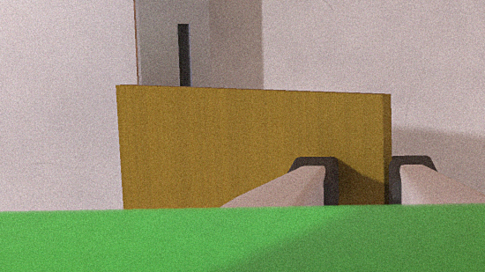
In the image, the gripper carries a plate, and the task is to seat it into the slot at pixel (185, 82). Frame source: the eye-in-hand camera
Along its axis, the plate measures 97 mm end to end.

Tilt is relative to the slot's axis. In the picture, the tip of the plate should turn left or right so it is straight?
right
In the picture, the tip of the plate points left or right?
left
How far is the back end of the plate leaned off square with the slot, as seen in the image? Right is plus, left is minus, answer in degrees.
34.7°
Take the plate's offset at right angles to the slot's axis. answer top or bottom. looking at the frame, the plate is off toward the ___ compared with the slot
bottom
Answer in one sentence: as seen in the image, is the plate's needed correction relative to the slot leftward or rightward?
Its needed correction is rightward.
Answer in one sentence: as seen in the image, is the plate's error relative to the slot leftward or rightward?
Its error is leftward.
